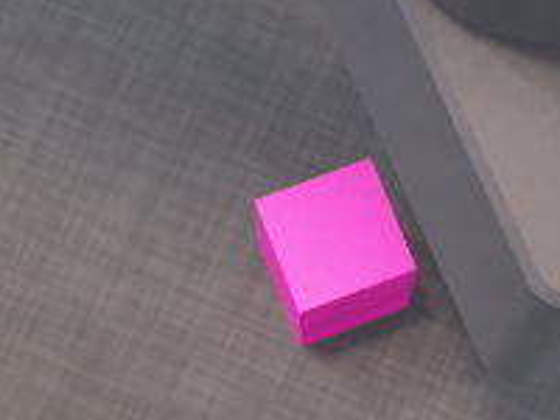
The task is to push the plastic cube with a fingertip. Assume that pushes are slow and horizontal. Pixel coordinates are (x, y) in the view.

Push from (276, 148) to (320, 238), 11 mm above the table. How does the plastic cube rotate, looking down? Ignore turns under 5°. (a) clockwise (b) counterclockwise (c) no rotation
c
